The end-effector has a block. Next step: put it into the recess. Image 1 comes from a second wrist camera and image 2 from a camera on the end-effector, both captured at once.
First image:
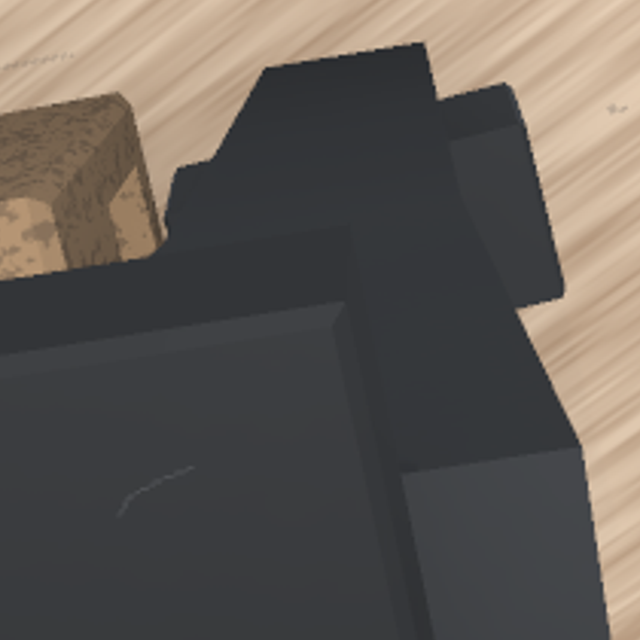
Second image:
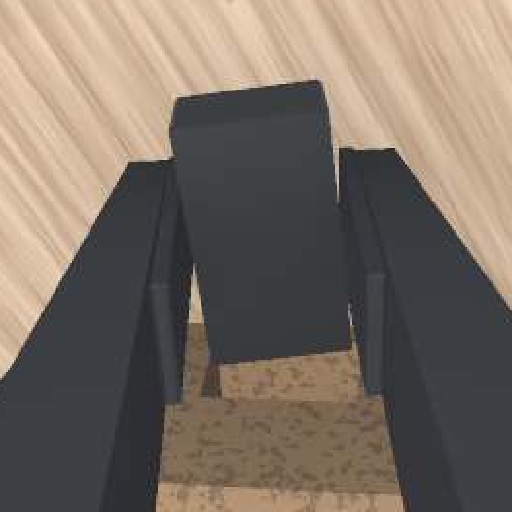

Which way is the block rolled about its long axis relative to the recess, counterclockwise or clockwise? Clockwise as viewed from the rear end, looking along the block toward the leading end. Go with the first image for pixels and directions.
Counterclockwise

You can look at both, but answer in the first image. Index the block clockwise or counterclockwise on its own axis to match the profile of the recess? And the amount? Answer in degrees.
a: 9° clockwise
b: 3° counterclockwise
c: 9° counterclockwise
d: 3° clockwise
a

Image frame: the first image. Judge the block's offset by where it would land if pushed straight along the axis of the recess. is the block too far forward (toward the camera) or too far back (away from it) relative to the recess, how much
too far back, 1 mm

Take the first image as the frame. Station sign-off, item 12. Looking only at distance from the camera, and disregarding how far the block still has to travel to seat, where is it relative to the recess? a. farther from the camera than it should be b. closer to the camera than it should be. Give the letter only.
a
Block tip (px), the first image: (195, 276)
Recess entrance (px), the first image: (148, 287)
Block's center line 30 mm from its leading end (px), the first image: (460, 207)
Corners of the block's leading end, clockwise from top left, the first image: (172, 176), (225, 327), (218, 378), (163, 219)
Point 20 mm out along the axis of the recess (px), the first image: (327, 254)
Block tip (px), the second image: (281, 338)
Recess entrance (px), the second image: (282, 368)
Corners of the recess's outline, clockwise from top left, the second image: (215, 339), (360, 342), (357, 402), (198, 396)
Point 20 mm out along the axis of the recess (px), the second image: (274, 259)
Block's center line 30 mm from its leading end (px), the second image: (256, 160)
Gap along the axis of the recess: 5 mm
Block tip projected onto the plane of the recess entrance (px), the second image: (283, 365)
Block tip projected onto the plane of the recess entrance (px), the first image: (149, 284)

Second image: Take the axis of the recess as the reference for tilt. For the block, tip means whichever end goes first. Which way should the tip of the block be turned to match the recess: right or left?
Left

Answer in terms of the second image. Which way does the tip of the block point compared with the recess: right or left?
Right

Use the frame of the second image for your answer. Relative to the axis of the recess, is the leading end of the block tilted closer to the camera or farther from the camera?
Closer

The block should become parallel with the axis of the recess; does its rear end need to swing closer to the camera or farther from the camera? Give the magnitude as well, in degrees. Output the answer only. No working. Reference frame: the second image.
Closer, 2°
